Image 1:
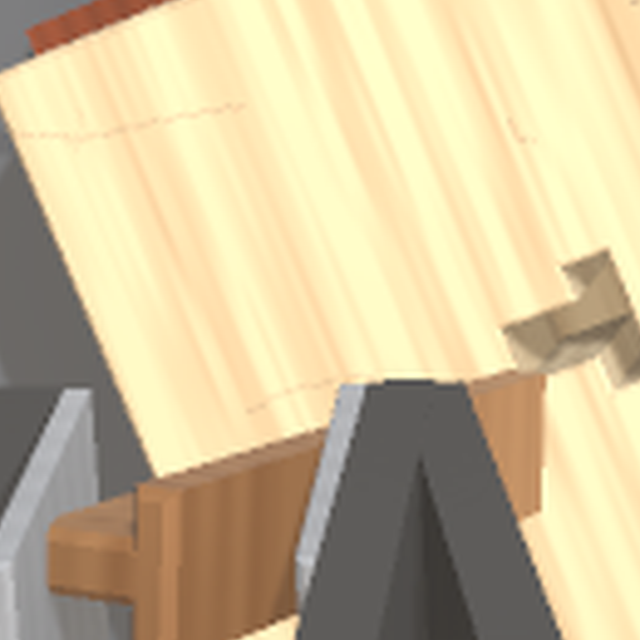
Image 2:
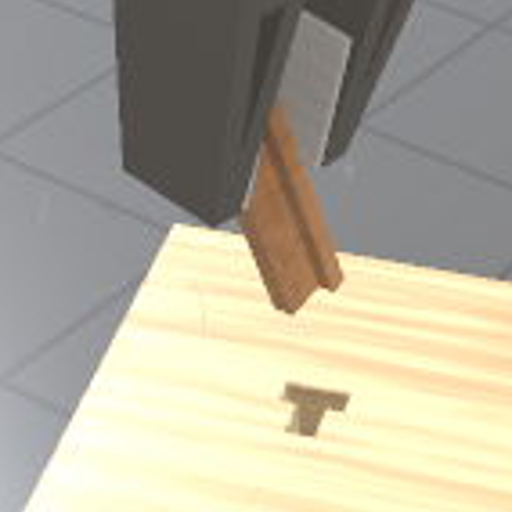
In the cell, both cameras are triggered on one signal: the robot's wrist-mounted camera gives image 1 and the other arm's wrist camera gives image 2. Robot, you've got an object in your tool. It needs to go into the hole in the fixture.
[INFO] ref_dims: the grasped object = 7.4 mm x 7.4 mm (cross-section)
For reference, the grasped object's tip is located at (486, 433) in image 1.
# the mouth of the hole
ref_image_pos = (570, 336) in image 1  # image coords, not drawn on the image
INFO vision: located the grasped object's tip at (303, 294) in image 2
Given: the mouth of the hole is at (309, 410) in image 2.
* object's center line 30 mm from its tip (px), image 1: (182, 540)
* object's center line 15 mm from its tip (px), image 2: (268, 205)
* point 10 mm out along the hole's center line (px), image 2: (307, 352)
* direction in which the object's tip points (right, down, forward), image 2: [0.18, 0.64, 0.74]
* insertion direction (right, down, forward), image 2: [-0.05, 0.72, 0.69]
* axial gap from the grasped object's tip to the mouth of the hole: 19.6 mm
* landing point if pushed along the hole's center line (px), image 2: (307, 410)
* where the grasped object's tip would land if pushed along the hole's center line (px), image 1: (568, 334)
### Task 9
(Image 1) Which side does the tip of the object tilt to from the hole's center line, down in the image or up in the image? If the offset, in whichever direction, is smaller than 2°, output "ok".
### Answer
down
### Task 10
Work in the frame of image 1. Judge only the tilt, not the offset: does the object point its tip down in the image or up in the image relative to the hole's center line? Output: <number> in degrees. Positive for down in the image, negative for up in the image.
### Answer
+8
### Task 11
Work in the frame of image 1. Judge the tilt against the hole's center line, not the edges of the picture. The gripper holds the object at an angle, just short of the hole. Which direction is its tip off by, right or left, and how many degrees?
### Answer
Right, 12 degrees
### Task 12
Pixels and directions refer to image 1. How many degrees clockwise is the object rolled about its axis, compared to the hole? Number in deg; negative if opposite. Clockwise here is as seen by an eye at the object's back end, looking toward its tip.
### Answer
+22
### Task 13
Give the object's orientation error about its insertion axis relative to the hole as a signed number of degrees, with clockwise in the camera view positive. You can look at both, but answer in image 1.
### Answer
22°
